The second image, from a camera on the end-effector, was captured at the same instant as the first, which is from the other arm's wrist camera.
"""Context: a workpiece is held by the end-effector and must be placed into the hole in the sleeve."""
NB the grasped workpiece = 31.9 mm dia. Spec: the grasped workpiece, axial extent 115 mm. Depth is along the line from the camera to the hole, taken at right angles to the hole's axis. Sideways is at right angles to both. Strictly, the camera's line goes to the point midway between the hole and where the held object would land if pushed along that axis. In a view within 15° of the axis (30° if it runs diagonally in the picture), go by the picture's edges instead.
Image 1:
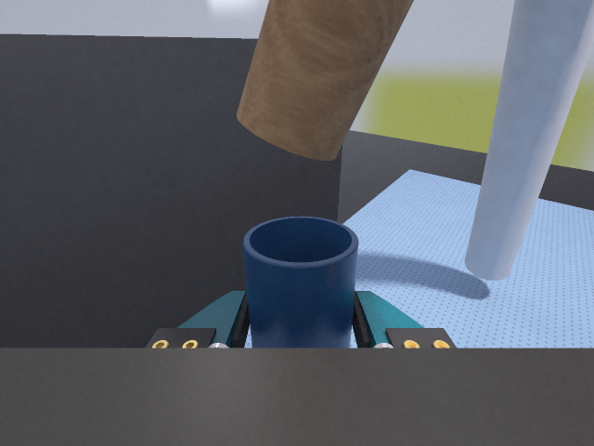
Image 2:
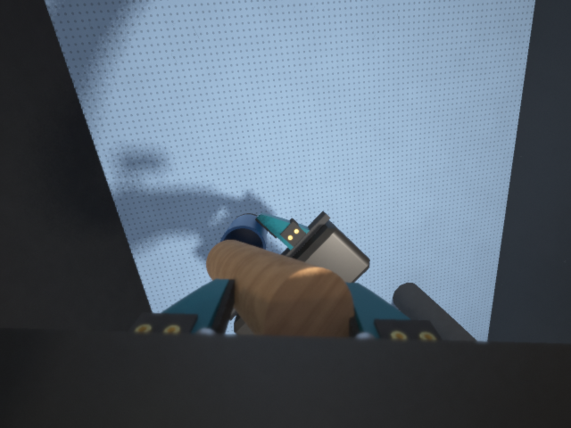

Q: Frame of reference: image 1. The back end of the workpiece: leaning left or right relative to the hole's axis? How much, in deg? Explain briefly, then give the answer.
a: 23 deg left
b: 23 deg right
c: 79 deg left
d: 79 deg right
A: Tip at (288, 134)
30 mm back along its center line: (332, 22)
If it were straight, that would be at (286, 15)
The difference has a component of 44.9 px right
At about 3.89 px/mm, that's 44.9 / 3.89 = 11.5 mm
Its back end leans asin(11.5 / 30) = 23° that way, so its tip points left
Final answer: b
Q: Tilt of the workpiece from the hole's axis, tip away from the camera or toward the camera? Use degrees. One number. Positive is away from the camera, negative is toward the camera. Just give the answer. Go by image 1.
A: 10
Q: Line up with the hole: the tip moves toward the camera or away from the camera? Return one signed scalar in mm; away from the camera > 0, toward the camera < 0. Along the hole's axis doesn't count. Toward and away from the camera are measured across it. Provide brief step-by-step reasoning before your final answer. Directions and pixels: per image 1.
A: Image 1: tip at (288, 134), hole at (300, 236)
Image 2: tip at (229, 262), hole at (242, 248)
Let g be the gap along the axis, d the offset away from image 1's camera, and s the offset to the right in image 1
s ≈ -3.5 mm
In image 1 it looks 30.8 mm out along the axis: 0.9 g + 0.43 d + 0.01 s = 30.8
In image 2 it looks -5.1 mm across the axis (right is positive): -0.93 d + 0.36 s = -5.1
Solving: g = 32.3 mm, d = 4.1 mm
Final answer: -4.1
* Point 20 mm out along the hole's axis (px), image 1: (300, 177)
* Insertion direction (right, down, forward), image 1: [0.00, 0.93, 0.37]
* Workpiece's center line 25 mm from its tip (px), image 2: (238, 268)
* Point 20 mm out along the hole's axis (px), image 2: (239, 256)
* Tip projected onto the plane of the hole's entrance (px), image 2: (236, 248)
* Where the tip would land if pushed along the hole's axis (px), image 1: (290, 231)
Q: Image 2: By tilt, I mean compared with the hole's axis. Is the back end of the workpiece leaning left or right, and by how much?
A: Right, 16°
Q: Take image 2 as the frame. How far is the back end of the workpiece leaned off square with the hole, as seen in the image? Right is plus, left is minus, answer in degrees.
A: 16°
